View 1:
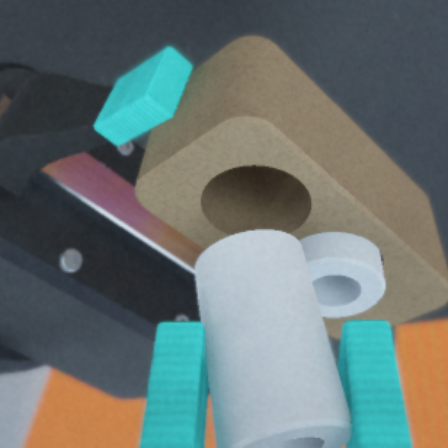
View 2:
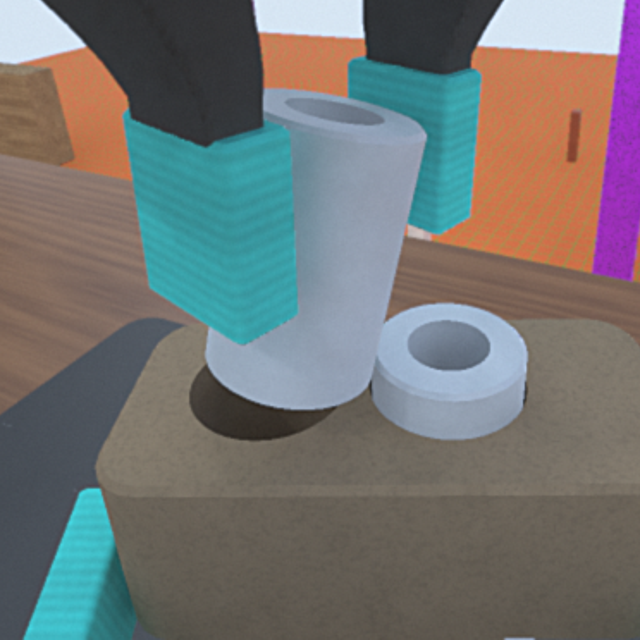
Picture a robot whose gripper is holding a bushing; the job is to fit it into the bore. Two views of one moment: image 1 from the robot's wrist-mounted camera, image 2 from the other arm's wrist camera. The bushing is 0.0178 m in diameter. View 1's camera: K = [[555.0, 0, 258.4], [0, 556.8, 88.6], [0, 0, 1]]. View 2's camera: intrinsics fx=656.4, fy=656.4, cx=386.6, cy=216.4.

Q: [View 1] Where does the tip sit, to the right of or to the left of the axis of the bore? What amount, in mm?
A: left, 0.6 mm

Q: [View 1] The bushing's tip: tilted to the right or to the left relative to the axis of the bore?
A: left

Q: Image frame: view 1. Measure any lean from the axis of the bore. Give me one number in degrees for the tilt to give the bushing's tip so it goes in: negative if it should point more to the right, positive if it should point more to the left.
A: -13°

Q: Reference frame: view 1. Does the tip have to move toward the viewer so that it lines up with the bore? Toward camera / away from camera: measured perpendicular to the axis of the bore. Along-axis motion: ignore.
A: yes

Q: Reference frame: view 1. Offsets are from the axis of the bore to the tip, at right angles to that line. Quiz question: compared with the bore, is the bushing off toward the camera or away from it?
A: Away from it

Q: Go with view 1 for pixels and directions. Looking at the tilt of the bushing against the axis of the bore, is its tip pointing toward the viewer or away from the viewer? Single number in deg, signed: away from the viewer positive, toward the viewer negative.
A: -5

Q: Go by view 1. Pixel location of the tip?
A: (249, 262)

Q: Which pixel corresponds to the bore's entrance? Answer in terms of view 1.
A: (256, 204)

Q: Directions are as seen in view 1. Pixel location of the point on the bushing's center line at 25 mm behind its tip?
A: (284, 433)

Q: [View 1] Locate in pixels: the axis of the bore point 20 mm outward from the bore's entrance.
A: (251, 317)

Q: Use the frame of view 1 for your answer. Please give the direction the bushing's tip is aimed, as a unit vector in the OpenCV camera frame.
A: [-0.19, -0.66, 0.72]

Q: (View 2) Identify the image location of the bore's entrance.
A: (269, 383)

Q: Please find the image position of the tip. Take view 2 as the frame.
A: (291, 357)

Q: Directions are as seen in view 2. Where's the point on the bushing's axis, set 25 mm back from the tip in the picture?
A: (331, 132)

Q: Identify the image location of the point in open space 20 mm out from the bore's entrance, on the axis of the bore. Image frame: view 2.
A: (252, 232)

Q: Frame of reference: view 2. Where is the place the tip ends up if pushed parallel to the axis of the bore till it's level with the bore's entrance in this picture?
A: (296, 408)

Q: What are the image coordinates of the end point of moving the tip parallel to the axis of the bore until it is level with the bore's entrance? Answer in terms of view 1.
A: (251, 226)

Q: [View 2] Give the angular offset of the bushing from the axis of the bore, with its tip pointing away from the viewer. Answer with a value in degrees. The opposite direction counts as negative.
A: -4
